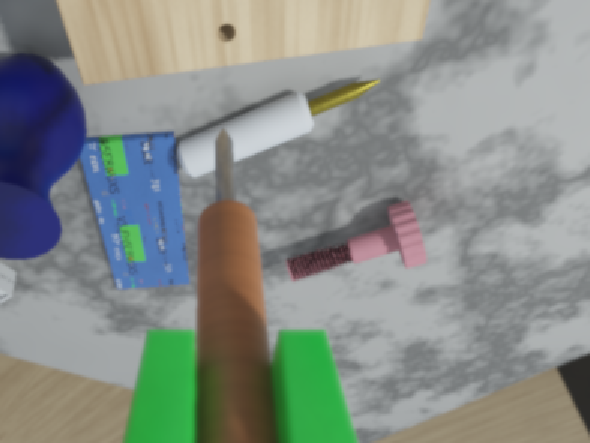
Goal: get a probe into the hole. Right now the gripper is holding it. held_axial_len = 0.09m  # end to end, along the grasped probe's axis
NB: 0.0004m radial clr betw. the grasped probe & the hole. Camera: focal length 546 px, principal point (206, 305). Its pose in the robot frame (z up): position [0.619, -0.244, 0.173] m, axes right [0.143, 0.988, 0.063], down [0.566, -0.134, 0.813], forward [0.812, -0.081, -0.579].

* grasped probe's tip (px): (223, 129)
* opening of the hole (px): (226, 32)
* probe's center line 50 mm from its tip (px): (229, 284)
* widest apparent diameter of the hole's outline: 19 px
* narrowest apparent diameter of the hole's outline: 18 px
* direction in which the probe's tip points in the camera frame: [0.00, -0.72, 0.69]
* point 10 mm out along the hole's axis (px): (229, 54)
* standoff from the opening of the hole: 35 mm
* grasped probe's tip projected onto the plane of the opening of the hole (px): (212, 45)
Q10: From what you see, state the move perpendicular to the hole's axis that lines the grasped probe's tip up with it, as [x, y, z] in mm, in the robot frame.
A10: [-2.7, 4.0, 0.0]
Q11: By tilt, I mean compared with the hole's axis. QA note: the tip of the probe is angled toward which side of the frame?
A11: Right
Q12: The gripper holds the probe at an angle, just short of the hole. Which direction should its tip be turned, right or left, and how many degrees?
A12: Left, 2.3 degrees
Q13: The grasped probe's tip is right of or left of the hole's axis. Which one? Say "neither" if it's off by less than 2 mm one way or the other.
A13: left
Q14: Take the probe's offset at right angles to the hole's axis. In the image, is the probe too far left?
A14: Yes
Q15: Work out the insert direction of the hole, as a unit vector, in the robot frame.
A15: [0.00, 0.00, -1.00]
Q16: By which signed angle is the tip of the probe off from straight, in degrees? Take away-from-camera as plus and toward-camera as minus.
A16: +8.7°
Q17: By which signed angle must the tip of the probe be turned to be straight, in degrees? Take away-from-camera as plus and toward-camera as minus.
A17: -8.7°
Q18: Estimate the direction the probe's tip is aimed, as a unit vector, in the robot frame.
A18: [0.15, 0.04, -0.99]
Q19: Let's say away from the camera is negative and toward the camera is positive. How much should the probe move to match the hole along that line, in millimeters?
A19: +3 mm
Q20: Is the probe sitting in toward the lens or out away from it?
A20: out
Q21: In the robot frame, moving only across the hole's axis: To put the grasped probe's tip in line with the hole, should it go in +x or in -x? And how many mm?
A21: -x, 3 mm
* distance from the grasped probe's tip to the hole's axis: 5 mm
